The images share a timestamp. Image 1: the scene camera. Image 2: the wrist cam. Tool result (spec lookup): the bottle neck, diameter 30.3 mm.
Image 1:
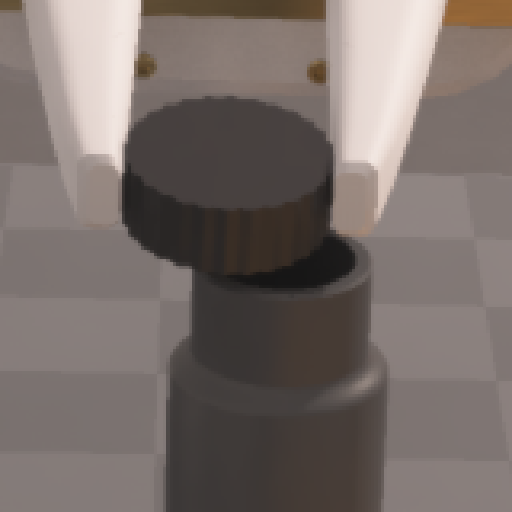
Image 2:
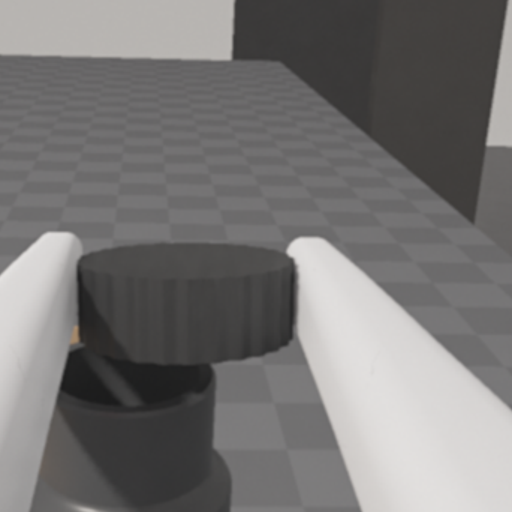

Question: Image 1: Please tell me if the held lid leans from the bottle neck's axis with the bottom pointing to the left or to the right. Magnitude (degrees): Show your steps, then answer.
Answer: Bottom at [225, 215]
10 mm back along its center line: [228, 164]
If it were straight, that would be at [227, 160]
The difference has a component of 1.9 px to the right
At about 6.09 px/mm, that's 1.9 / 6.09 = 0.3 mm
Its upper end leans asin(0.3 / 10) = 2° that way, so its bottom points to the left
=> 2 degrees left
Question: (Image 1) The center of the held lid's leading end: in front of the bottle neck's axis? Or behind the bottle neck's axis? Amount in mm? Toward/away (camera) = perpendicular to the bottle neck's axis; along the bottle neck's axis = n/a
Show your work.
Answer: Image 1: bottom at [225, 215], bottle neck at [283, 257]
Image 2: bottom at [185, 334], bottle neck at [125, 370]
Let g be the gap along the axis, d the offset away from image 1's camera, and s the offset to the right in image 1
s ≈ -9.8 mm
In image 1 it looks 6.6 mm out along the axis: 0.91 g + 0.42 d = 6.6
In image 2 it looks 5.9 mm out along the axis: 0.9 g - 0.43 d + 0.02 s = 5.9
Solving: g = 7.0 mm, d = 0.5 mm
=> 0.5 mm behind
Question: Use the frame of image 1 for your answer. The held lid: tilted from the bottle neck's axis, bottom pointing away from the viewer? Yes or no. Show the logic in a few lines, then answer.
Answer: If it were straight, the held lid would be seen about 66° from end-on
It's seen about 57° from end-on
Its upper end leans 66 - 57 = 9° toward the viewer, so its bottom points away from the viewer
=> Yes
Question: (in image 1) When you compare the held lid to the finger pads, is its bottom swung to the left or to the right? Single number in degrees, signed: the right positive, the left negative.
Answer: -2
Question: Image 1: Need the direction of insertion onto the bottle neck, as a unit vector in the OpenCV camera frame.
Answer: [-0.06, 0.92, 0.39]
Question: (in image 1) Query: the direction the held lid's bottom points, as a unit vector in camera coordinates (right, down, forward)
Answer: [-0.09, 0.84, 0.53]
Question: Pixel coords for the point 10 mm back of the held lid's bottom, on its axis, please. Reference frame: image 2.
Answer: [185, 274]
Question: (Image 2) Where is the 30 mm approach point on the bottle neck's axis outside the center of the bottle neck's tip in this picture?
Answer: [126, 194]
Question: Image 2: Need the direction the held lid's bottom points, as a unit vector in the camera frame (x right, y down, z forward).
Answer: [0.01, 0.98, 0.22]
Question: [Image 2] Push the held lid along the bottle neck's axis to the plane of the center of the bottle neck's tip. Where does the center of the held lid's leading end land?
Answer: [184, 373]
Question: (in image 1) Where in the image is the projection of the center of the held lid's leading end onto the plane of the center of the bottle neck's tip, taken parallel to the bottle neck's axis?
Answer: [224, 253]
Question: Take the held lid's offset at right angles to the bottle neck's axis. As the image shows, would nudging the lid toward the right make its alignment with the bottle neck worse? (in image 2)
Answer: Yes
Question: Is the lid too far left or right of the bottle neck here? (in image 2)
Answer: right
